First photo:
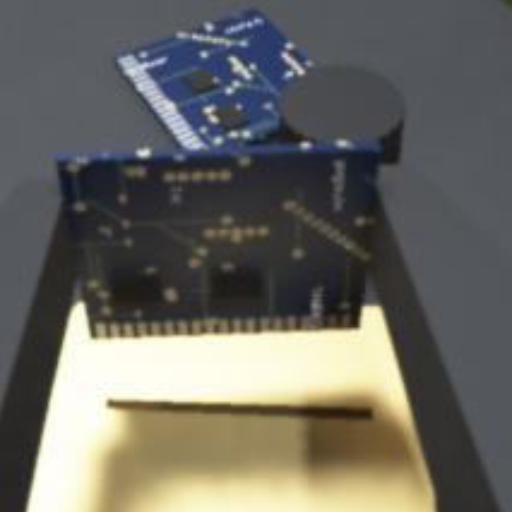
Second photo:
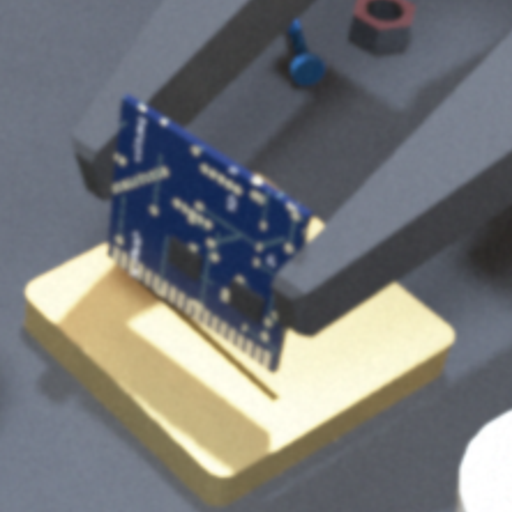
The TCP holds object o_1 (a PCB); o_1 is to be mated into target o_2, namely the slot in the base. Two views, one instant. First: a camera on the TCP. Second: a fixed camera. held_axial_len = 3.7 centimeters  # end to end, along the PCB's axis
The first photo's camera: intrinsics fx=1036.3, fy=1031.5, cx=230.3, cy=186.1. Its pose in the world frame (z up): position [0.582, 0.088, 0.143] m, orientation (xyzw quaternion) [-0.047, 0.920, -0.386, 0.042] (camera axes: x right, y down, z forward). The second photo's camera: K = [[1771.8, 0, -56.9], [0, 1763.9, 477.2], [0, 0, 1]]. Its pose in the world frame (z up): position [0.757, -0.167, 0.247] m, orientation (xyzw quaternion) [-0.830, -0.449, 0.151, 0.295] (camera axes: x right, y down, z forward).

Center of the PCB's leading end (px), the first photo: (225, 332)
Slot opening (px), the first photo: (237, 408)
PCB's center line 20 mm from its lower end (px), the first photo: (221, 241)
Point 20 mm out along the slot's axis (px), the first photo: (232, 327)
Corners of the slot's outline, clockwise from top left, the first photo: (106, 397), (372, 408), (373, 420), (103, 409)
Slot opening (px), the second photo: (201, 332)
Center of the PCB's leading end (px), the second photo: (190, 312)
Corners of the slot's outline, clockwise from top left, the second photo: (126, 271), (135, 267), (281, 397), (272, 403)
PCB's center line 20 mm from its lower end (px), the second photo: (202, 229)
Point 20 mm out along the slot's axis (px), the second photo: (216, 254)
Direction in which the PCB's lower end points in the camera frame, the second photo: [0.00, 0.64, 0.77]
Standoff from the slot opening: 11 mm
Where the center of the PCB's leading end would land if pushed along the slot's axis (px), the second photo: (183, 353)
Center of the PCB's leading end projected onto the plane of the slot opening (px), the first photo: (228, 374)

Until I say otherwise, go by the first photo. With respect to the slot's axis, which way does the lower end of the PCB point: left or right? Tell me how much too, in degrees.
1.1 deg left

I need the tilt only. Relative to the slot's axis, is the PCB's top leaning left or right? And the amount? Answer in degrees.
1.1 deg right

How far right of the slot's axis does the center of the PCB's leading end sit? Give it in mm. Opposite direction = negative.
-1

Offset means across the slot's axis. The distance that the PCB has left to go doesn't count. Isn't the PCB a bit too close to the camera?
No

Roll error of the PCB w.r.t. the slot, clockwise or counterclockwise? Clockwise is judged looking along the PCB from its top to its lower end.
Counterclockwise
